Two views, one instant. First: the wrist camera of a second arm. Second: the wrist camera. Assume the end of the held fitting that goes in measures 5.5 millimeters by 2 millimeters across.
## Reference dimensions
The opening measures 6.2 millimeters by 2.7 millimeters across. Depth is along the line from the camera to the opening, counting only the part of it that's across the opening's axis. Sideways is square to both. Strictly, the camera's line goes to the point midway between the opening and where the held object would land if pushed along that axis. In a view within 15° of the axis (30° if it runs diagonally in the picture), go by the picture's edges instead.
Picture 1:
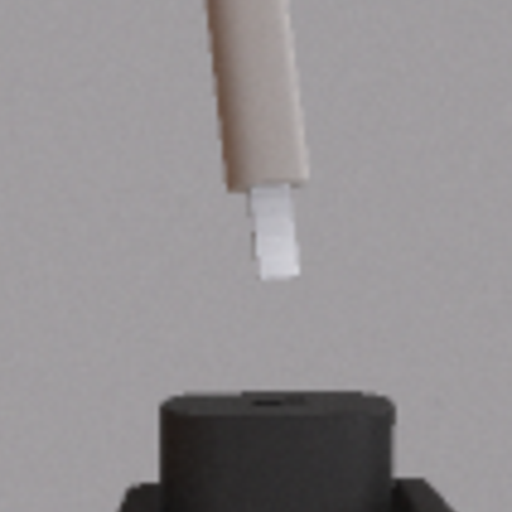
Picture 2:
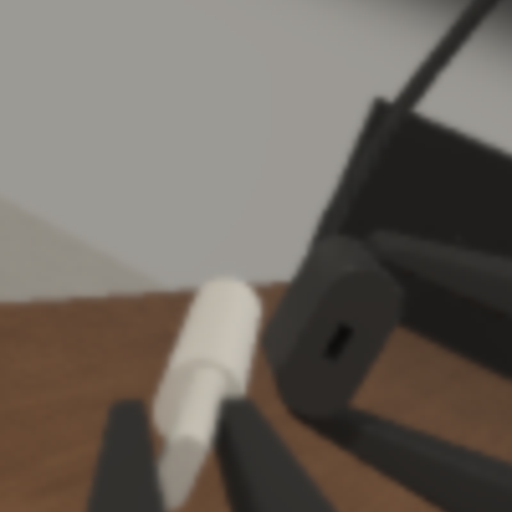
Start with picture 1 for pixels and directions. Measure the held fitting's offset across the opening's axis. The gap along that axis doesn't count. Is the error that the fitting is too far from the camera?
Yes
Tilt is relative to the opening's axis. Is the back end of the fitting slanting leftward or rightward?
It slants leftward.
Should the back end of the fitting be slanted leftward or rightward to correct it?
It should be slanted rightward.
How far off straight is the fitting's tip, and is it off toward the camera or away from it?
9°, toward the camera
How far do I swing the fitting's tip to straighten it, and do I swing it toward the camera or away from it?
9°, away from the camera
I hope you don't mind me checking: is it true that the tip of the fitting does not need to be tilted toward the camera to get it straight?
Yes
